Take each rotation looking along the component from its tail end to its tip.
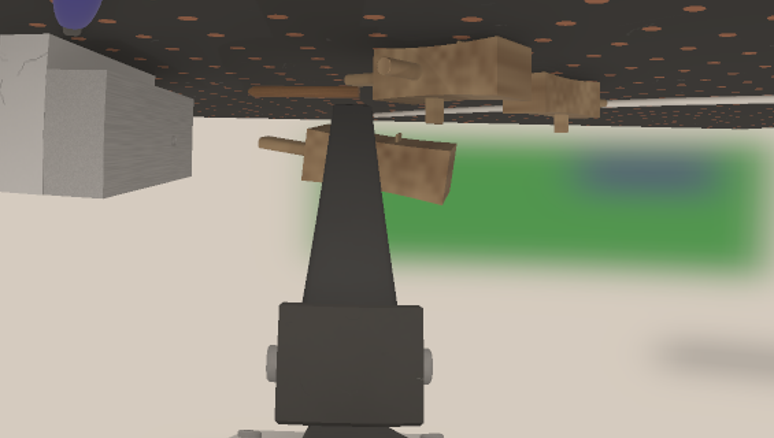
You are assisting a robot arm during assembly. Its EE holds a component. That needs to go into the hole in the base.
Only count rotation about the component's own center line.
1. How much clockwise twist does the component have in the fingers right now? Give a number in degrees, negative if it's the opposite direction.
-33
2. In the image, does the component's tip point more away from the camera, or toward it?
away
